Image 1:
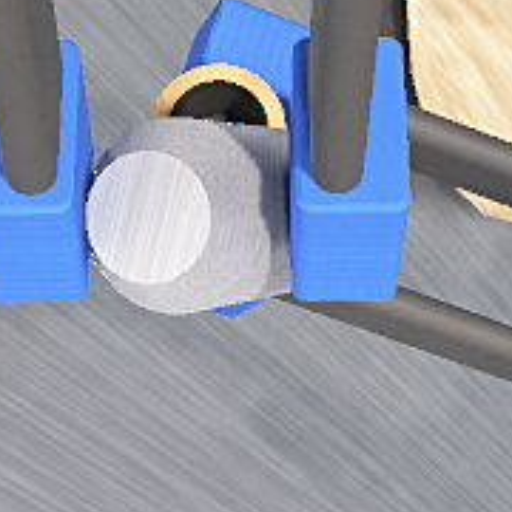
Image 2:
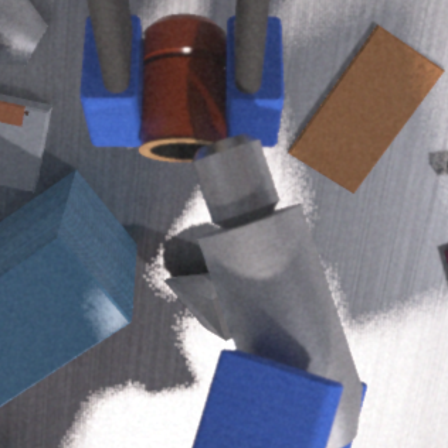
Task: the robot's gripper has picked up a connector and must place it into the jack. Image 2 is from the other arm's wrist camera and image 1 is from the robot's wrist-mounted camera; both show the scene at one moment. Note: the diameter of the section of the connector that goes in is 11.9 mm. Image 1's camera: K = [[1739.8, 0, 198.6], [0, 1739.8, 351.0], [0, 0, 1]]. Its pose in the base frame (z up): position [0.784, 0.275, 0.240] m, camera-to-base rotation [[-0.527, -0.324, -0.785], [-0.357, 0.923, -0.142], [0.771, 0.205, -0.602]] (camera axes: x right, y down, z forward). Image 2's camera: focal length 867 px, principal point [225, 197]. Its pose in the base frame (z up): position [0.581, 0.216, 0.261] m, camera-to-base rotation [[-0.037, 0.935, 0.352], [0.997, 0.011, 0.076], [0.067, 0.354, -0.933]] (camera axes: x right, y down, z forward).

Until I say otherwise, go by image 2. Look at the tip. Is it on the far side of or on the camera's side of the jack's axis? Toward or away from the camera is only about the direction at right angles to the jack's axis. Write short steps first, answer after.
Image 2: tip at [222, 141], jack at [183, 151]
Image 1: tip at [307, 209], jack at [217, 129]
Let g be the gap along the axis, d the offset away from image 2's camera, and s the offset to the right in image 2
s ≈ 6.6 mm
In image 2 it looks -1.7 mm out along the axis: 0.97 g + 0.26 d - 0.01 s = -1.7
In image 1 it looks 10.0 mm across the axis (right is positive): -0.94 d - 0.35 s = 10.0
Solving: g = 1.8 mm, d = -13.1 mm
So: Camera's side

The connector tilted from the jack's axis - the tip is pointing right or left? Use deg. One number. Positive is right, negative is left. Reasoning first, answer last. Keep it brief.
Tip at [222, 141]
30 mm back along its center line: [280, 312]
If it were straight, that would be at [221, 323]
The difference has a component of 60.9 px right
At about 6.17 px/mm, that's 60.9 / 6.17 = 9.9 mm
Its back end leans asin(9.9 / 30) = 19° that way, so its tip points left
So: -19

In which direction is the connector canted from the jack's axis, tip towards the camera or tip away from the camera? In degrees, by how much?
13 degrees towards
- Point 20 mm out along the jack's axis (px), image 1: [215, 74]
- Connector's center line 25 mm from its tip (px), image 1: [242, 212]
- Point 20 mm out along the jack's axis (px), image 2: [182, 260]
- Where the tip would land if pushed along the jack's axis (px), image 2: [222, 130]
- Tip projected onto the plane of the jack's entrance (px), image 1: [306, 213]

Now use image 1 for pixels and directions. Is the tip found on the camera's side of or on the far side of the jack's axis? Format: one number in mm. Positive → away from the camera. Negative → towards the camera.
-9.9

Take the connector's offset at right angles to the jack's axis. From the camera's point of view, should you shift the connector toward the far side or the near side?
The far side
